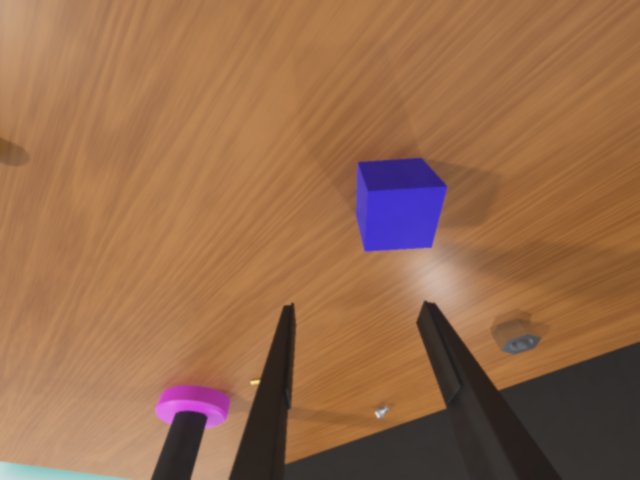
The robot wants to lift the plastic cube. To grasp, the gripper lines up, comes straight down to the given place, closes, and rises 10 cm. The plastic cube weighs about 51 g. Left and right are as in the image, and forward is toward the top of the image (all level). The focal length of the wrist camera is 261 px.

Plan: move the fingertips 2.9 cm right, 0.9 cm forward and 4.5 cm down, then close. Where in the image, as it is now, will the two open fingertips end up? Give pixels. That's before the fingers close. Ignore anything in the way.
(347, 240) and (447, 239)

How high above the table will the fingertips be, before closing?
3.0 cm

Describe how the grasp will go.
It's held firmly, and lifts cleanly.

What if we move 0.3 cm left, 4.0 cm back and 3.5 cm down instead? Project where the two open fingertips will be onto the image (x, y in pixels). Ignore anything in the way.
(297, 307) and (385, 305)

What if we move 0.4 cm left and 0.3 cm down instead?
(288, 308) and (409, 305)

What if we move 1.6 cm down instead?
(297, 289) and (410, 287)

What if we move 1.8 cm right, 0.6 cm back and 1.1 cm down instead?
(330, 302) and (443, 300)
